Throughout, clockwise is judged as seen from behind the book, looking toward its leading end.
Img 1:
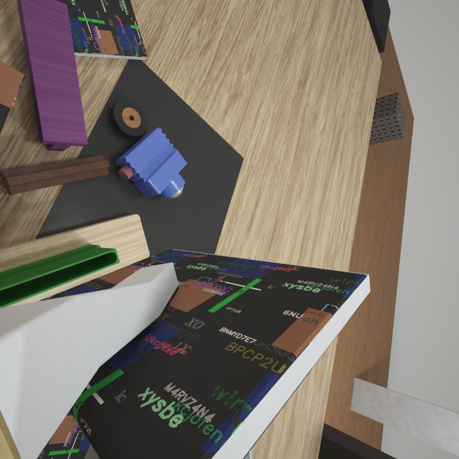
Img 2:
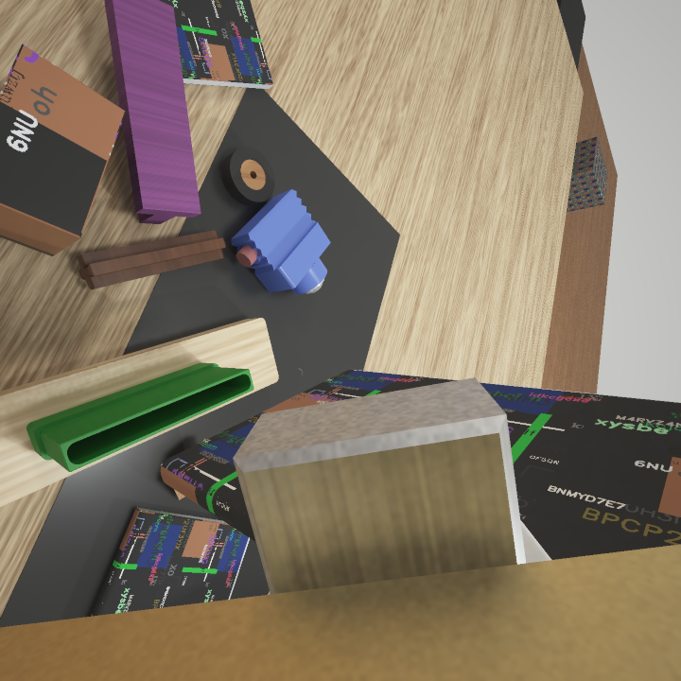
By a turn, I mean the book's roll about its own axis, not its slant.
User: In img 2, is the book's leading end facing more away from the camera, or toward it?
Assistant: away
